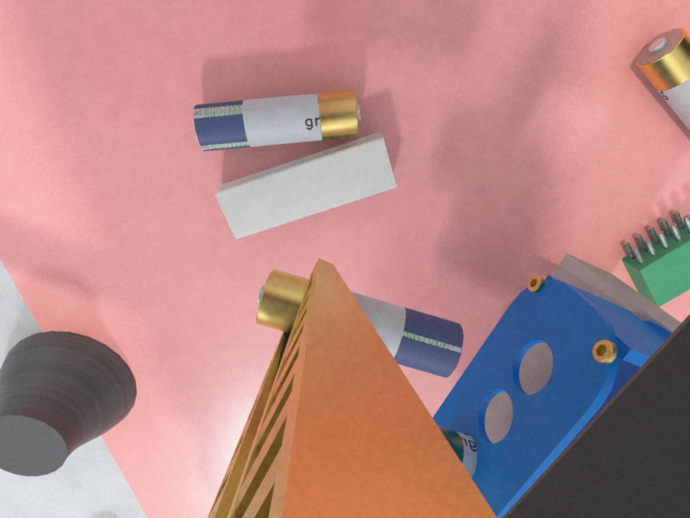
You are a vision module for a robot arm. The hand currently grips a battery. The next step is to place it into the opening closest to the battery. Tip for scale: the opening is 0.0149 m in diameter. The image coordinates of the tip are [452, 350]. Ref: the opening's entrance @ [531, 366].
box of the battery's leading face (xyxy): [441, 323, 464, 378]
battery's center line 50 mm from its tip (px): [264, 295]
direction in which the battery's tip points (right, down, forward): [0.96, 0.28, 0.05]
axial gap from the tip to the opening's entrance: 23 mm
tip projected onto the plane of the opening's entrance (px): [524, 377]

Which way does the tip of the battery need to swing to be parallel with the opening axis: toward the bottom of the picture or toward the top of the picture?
down

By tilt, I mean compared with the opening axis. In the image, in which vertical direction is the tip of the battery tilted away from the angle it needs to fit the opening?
Up

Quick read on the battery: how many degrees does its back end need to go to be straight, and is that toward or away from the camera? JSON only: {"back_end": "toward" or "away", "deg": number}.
{"back_end": "toward", "deg": 10.6}

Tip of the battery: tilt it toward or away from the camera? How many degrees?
Away, 10.6°

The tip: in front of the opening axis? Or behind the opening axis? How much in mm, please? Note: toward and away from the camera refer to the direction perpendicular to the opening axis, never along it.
behind, 1 mm

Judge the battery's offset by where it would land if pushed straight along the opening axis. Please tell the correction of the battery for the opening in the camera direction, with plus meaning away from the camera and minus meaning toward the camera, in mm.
-1 mm
